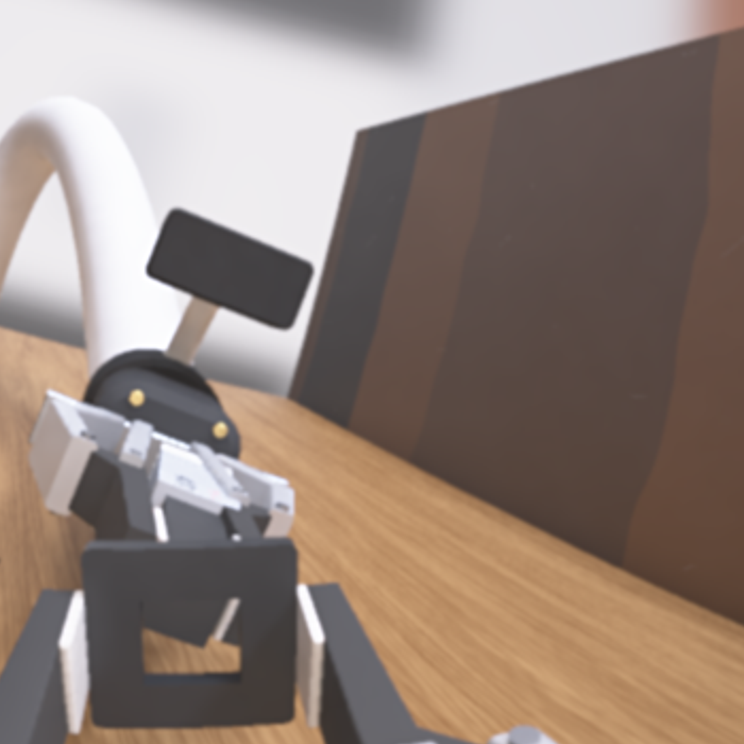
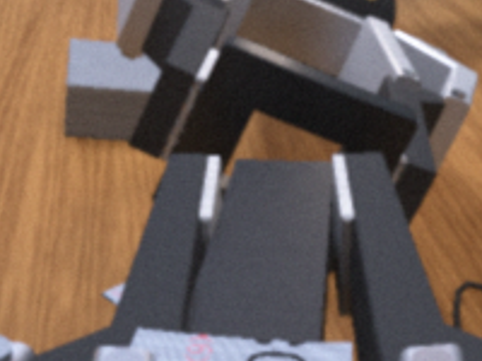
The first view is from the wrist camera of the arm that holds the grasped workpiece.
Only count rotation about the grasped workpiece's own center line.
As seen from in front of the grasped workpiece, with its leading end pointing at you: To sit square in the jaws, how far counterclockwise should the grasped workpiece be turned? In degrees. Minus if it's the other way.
0
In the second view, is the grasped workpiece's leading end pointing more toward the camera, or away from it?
Toward
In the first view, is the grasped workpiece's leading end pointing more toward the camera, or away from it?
Away
